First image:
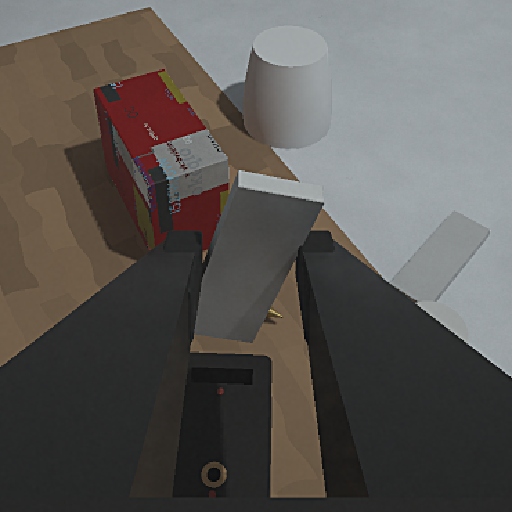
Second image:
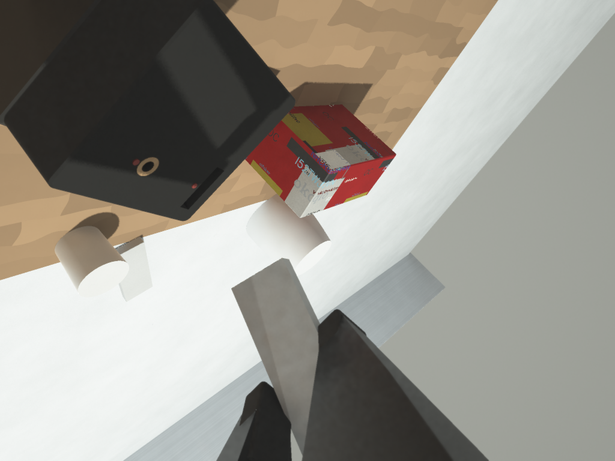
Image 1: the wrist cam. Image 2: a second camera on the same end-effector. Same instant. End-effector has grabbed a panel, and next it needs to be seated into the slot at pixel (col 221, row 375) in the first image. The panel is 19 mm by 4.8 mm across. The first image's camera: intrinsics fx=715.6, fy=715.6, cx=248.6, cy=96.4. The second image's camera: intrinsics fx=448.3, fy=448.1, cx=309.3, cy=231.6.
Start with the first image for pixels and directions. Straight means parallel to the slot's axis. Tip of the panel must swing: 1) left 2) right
2
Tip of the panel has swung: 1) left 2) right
1
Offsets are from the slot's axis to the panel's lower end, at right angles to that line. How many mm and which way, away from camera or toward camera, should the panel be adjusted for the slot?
11.5 mm away from the camera.
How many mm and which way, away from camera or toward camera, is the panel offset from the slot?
11.5 mm toward the camera.
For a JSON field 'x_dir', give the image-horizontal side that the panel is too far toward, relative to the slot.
left
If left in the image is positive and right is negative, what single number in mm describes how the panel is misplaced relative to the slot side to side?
+0.6 mm
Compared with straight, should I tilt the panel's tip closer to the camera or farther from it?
Closer to the camera.
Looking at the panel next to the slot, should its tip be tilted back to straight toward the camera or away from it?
Its tip should be tilted back toward the camera.
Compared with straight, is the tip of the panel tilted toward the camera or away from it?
The tip is tilted 4° away from the camera.
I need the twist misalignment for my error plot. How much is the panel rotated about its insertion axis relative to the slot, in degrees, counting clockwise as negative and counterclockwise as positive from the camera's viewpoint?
2°
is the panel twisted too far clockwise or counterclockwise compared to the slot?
counterclockwise
